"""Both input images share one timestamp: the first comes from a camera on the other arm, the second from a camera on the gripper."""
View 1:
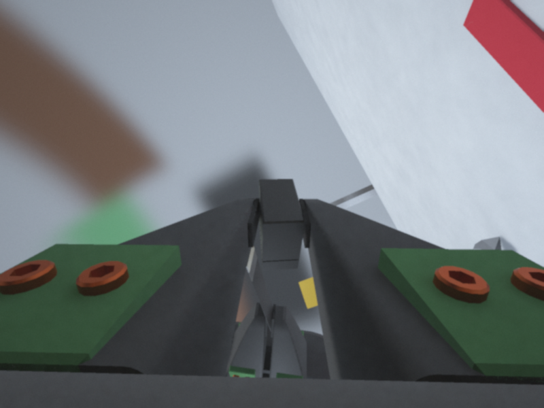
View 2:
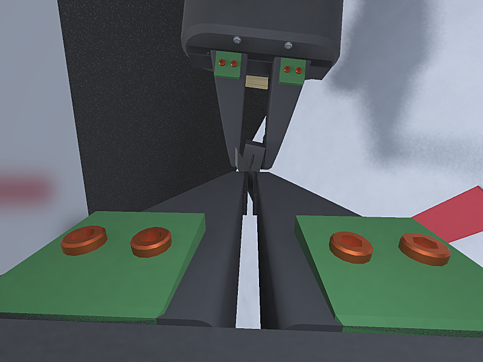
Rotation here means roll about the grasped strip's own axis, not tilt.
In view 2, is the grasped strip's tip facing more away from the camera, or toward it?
Away
